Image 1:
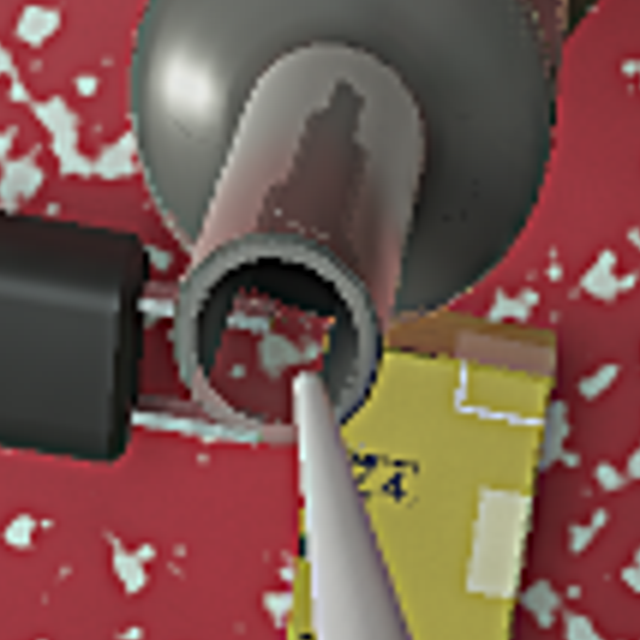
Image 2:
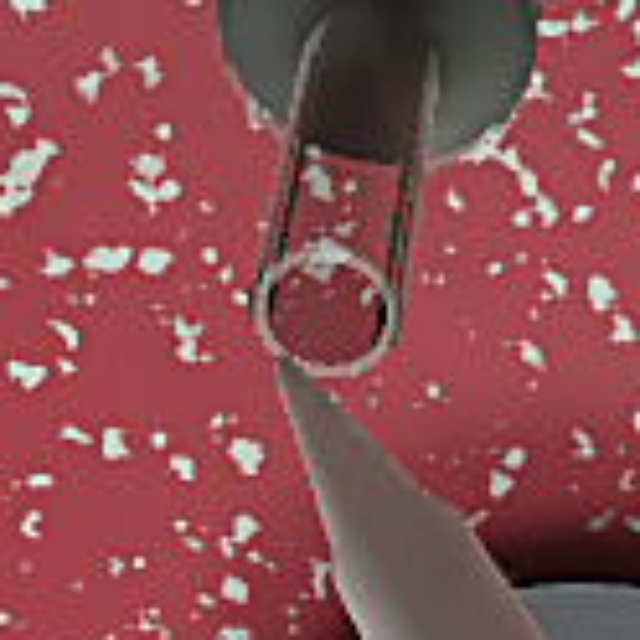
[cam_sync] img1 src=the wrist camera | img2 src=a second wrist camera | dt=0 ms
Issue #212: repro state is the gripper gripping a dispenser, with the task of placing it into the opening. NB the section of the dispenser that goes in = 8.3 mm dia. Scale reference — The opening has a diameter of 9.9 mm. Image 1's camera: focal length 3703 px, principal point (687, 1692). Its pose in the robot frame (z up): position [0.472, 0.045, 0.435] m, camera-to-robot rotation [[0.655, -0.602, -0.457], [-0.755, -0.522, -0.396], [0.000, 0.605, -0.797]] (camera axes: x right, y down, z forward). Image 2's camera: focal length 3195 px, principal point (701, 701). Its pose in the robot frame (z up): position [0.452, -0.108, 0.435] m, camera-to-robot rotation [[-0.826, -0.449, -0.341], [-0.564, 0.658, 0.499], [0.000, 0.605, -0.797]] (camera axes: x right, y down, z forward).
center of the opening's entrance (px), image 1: (276, 342)
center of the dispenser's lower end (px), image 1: (308, 385)
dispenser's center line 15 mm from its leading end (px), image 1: (345, 555)
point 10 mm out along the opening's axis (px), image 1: (261, 396)
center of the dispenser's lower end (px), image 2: (283, 364)
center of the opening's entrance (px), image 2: (325, 313)
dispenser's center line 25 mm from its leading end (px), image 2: (346, 467)
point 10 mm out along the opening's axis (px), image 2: (313, 377)
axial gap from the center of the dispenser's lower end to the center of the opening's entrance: 12.7 mm
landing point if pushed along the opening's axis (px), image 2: (299, 282)
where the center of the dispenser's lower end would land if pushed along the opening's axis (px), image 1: (326, 316)
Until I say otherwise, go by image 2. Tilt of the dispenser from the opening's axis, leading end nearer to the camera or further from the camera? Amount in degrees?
17° further
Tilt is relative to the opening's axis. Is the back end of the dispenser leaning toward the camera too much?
Yes
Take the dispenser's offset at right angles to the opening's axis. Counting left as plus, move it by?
-2.5 mm
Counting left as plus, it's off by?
2.5 mm
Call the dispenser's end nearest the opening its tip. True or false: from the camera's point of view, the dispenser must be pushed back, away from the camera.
True
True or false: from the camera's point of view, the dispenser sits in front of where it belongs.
True
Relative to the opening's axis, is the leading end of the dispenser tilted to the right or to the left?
left
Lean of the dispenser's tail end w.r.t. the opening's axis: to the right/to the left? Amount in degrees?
13° right
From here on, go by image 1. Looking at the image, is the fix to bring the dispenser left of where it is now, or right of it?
The fix is to bring it left.
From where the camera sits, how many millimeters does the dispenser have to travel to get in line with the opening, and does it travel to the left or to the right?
2.4 mm, to the left
